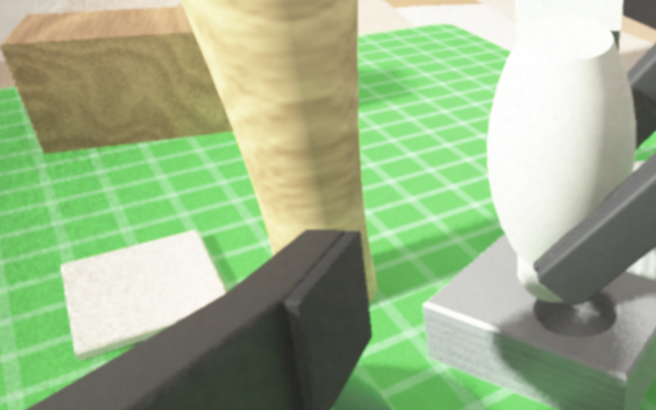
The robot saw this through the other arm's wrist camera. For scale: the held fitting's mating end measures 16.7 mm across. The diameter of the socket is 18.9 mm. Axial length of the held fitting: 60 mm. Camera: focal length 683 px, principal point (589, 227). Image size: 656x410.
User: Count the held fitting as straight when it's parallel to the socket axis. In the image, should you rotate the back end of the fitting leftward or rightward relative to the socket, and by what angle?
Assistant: Leftward, 2°
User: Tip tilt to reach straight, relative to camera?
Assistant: 12° toward the camera.
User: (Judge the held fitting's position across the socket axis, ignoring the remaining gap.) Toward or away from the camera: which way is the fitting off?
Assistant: Away from the camera
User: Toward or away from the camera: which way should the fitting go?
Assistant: Toward the camera
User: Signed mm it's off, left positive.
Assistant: 5 mm
